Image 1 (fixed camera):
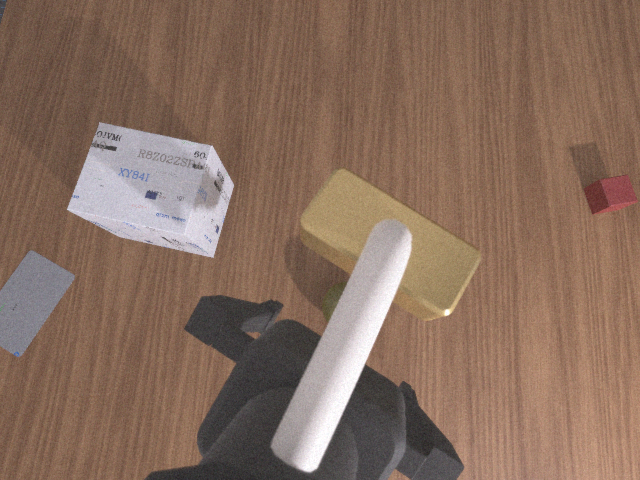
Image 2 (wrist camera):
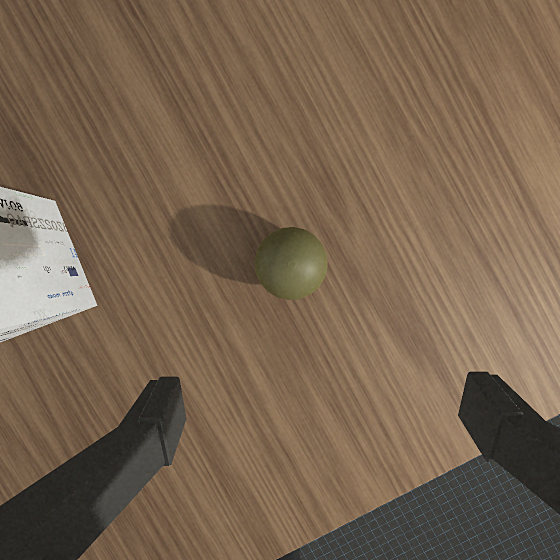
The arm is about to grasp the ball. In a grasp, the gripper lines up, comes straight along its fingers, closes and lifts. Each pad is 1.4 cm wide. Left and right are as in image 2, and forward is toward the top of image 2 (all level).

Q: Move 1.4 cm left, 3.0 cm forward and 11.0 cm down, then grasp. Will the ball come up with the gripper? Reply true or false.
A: true

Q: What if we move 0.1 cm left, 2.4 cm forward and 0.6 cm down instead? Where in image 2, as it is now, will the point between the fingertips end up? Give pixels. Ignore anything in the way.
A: (316, 314)

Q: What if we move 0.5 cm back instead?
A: (320, 412)

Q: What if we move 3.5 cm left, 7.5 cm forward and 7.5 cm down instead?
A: (238, 194)

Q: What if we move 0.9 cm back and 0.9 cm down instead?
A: (318, 413)
